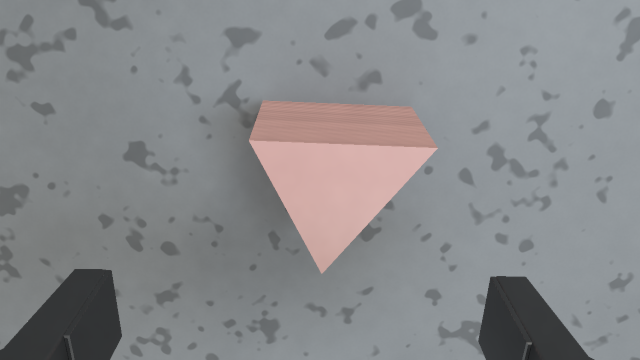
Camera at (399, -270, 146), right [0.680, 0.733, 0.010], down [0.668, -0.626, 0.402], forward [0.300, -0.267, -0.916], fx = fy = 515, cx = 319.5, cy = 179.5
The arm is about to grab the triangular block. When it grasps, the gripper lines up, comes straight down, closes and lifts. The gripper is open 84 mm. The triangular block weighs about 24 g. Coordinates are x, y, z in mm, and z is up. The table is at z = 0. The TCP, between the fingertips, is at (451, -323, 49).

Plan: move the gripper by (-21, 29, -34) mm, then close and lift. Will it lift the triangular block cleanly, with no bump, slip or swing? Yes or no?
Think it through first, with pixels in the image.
Open fingertips: (166, 113) and (486, 120)
Their height above the table: 15 mm
Way in: clear.
The fingers overlap it by 20 mm from their tips.
Width at the pads: 42 mm
Once gripped, the pads press on it head-on.
Weight: about 24 g
Center of mass: (333, 163), 10 mm horizontally from the middle of where it's gripped
The pads can hold that.
Answer: Yes
